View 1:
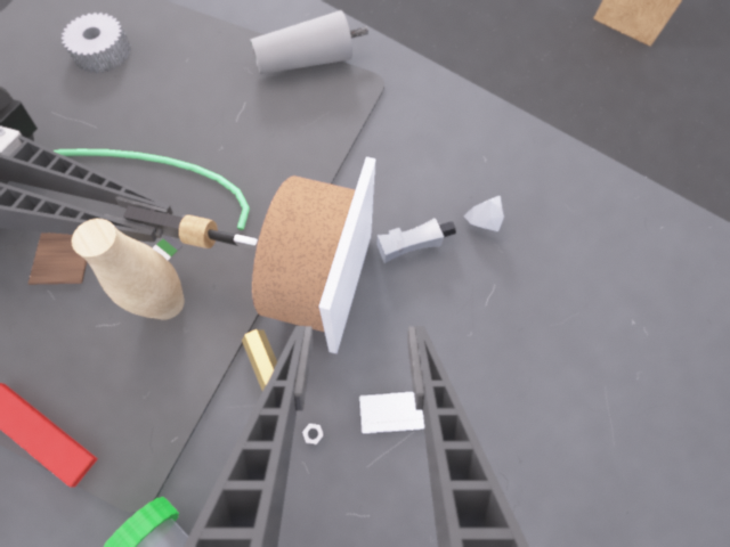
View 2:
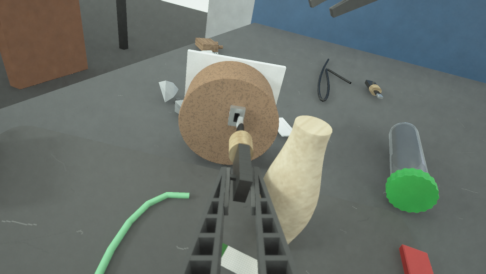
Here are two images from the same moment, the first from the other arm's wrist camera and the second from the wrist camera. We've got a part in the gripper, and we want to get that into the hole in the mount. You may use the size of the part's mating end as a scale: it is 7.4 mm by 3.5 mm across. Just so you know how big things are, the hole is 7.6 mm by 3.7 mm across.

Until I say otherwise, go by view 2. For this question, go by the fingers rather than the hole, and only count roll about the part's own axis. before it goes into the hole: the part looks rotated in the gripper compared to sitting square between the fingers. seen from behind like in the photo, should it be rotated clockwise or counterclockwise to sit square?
counterclockwise

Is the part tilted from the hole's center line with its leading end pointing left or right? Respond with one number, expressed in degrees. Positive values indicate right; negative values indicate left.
-1

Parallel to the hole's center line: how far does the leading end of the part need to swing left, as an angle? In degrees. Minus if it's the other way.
-1

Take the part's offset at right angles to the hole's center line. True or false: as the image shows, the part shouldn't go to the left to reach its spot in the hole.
False

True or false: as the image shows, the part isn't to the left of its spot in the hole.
True
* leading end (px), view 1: [257, 244]
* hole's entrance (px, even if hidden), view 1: [266, 242]
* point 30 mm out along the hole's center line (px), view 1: [213, 229]
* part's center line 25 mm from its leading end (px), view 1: [212, 235]
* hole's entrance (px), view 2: [236, 117]
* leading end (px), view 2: [239, 120]
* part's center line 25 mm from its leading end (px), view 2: [240, 140]
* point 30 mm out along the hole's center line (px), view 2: [236, 140]
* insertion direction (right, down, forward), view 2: [-0.01, -0.54, 0.84]
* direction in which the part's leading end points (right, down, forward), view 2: [-0.03, -0.56, 0.83]
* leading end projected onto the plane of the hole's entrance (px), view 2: [239, 118]
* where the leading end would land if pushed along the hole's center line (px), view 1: [265, 246]

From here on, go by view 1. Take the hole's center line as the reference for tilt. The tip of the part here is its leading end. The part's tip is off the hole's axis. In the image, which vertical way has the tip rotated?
Up

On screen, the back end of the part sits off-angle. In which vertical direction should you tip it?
Up
